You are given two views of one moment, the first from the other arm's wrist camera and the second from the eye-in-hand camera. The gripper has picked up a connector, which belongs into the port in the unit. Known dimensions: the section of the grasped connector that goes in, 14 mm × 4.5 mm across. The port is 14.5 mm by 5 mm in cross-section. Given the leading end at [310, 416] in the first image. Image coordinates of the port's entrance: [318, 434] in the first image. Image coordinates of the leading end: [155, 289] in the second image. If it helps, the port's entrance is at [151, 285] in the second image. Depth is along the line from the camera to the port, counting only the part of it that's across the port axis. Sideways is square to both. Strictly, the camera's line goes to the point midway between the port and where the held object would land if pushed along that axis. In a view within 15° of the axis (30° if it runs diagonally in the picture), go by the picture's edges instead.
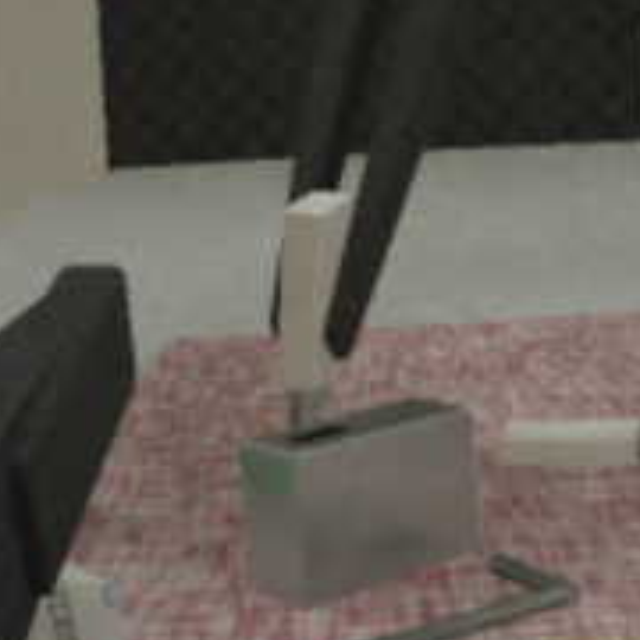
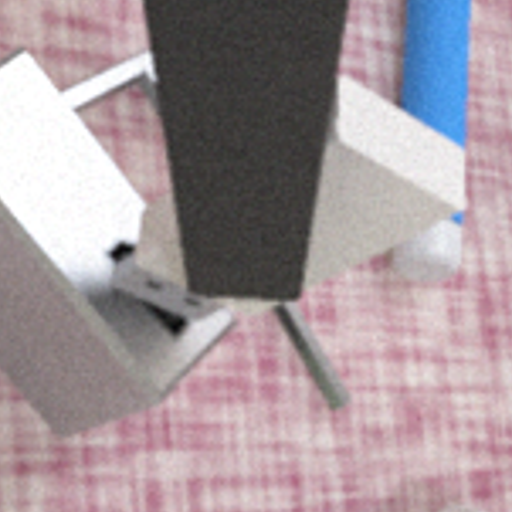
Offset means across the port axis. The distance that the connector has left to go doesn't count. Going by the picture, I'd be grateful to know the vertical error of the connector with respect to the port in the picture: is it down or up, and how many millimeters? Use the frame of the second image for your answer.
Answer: Down, 0.7 mm
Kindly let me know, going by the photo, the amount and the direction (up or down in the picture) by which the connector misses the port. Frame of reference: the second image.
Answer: Down, 0.7 mm
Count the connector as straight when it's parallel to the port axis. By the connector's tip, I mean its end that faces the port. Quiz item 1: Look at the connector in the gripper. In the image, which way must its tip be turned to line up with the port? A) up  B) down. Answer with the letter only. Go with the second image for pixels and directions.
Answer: A
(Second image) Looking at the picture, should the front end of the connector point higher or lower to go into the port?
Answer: higher
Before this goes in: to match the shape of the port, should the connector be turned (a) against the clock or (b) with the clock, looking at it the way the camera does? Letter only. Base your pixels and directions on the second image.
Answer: b
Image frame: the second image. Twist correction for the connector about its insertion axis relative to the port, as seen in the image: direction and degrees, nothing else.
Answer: clockwise 34°
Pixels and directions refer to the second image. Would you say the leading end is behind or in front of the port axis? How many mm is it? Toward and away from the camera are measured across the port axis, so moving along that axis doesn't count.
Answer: In front, 2.0 mm
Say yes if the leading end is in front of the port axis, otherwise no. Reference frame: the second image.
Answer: Yes
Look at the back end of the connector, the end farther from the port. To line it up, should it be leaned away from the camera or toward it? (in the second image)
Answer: Toward it
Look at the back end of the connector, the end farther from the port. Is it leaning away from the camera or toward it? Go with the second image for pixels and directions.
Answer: Away
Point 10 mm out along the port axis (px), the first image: [315, 386]
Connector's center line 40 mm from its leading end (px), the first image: [317, 224]
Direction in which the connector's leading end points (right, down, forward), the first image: [-0.07, 0.95, 0.30]
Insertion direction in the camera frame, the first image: [0.05, 0.98, 0.18]
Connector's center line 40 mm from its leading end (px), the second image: [374, 162]
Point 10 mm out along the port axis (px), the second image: [189, 265]
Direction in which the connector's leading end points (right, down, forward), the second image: [-0.63, 0.28, 0.73]
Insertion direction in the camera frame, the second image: [-0.53, 0.18, 0.83]
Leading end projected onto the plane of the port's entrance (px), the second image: [143, 295]
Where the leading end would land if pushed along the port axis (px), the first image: [311, 433]
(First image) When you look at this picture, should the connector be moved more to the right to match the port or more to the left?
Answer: right
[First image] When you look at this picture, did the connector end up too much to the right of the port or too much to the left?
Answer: left
